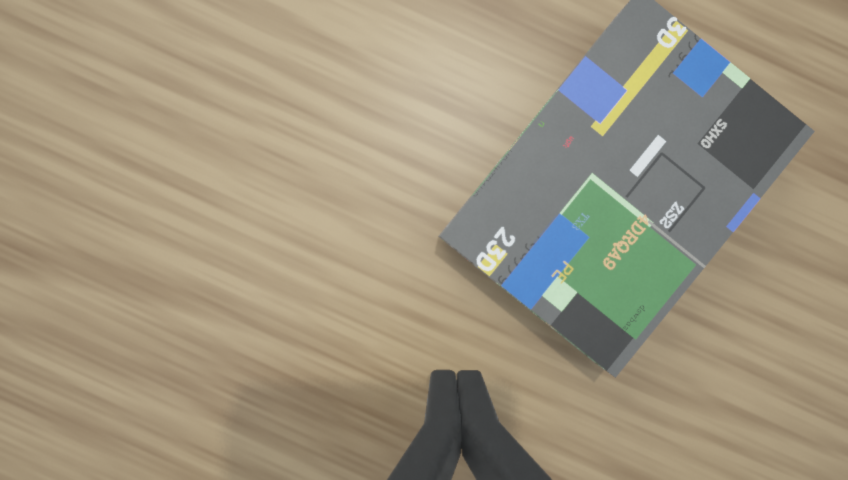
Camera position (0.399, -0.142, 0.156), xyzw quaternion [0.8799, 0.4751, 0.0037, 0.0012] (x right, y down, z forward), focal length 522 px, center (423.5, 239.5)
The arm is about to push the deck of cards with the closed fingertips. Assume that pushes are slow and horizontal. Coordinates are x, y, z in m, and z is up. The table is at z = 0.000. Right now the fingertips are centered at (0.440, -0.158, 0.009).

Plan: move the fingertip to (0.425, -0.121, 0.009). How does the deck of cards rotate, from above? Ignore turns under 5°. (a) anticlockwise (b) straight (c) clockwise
b

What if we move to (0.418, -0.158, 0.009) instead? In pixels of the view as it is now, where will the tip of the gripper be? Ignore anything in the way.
(412, 323)

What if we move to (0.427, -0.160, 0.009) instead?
(423, 354)
